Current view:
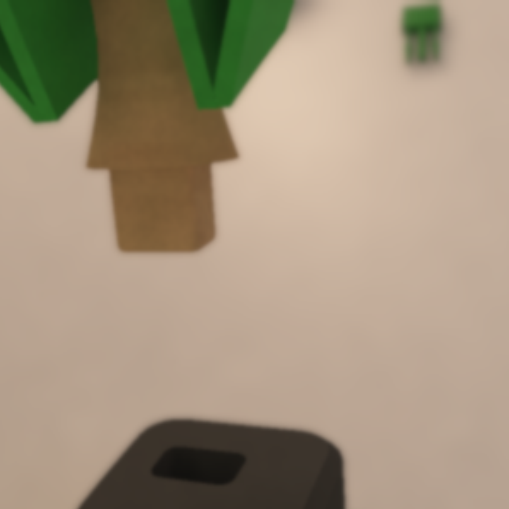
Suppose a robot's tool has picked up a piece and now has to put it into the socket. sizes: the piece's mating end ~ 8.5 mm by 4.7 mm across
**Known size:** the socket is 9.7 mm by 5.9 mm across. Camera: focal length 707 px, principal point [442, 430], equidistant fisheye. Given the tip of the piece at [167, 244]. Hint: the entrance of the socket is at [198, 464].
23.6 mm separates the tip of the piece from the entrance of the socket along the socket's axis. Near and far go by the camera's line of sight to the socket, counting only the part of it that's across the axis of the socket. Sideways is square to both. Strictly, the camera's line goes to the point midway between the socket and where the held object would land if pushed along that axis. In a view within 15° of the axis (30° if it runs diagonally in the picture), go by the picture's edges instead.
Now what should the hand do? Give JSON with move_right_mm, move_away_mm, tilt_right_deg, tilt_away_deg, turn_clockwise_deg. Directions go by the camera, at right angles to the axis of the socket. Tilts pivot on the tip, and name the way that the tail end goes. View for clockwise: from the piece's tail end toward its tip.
{"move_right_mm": 0.0, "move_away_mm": 0.0, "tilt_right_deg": 0, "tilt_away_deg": 0, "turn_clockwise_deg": 0}

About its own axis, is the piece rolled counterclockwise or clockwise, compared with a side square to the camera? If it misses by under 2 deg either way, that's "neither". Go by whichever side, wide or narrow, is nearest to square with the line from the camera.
Clockwise
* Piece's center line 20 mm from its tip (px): [152, 20]
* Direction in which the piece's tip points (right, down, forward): [-0.04, 0.85, 0.52]
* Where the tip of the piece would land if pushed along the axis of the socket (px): [198, 464]
